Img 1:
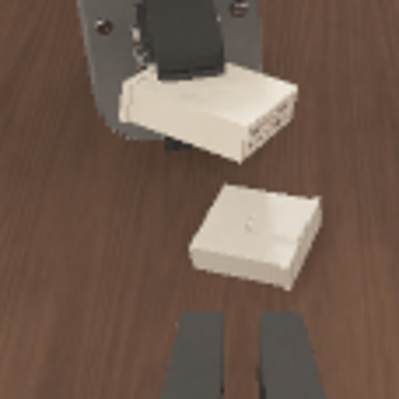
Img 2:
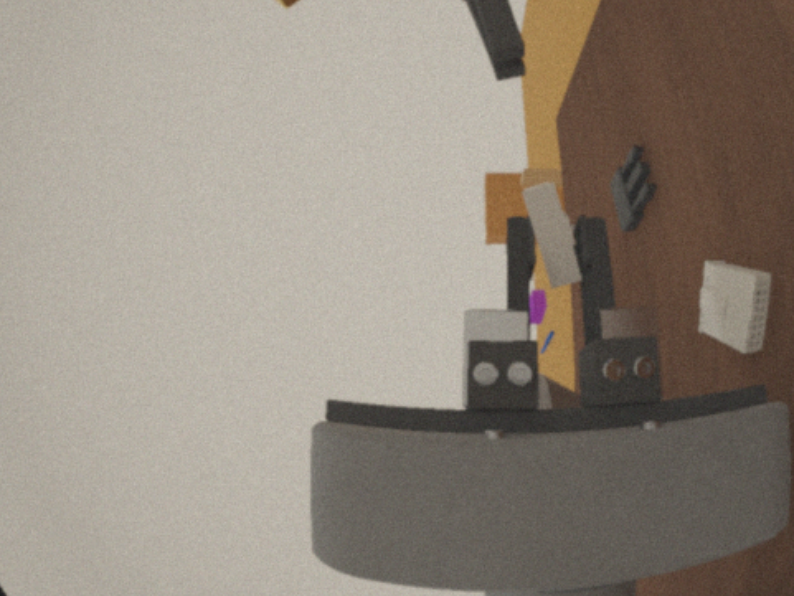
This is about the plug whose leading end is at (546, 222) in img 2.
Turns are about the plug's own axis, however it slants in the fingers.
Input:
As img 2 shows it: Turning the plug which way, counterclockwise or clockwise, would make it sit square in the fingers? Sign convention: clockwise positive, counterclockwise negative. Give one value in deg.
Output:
18
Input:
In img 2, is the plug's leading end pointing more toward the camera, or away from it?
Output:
Away
